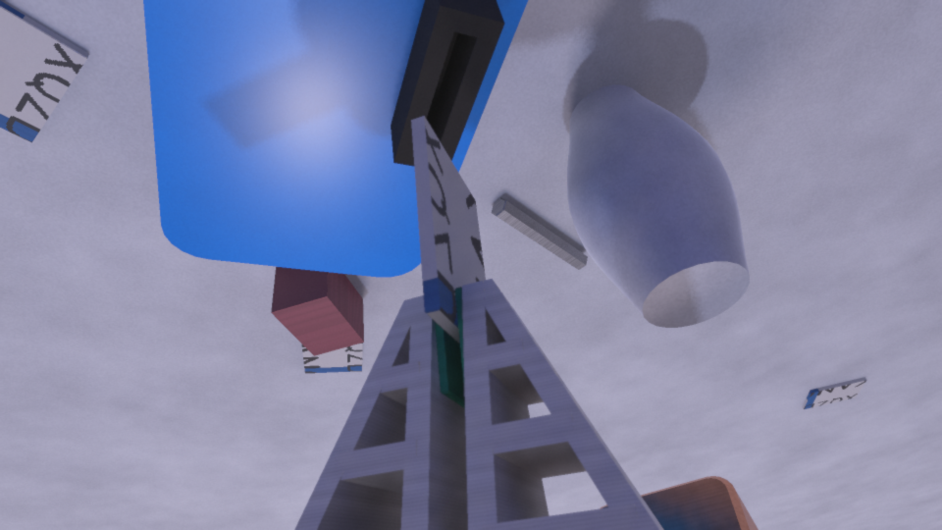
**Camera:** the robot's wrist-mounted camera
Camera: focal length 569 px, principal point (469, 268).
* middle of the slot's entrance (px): (444, 99)
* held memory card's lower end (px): (446, 163)
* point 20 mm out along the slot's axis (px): (457, 167)
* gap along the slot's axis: 19 mm
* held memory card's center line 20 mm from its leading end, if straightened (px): (462, 251)
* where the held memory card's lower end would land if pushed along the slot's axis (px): (435, 99)

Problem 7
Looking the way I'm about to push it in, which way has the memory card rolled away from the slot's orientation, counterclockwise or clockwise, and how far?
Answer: Counterclockwise, 40°.

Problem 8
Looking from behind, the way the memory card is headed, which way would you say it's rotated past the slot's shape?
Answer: Counterclockwise.

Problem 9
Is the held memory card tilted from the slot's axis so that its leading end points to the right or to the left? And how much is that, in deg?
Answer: right, 3°

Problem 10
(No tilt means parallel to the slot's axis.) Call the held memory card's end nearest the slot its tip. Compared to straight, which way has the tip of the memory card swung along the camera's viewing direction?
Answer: Toward the camera

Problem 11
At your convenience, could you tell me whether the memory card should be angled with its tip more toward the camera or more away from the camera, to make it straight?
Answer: Away
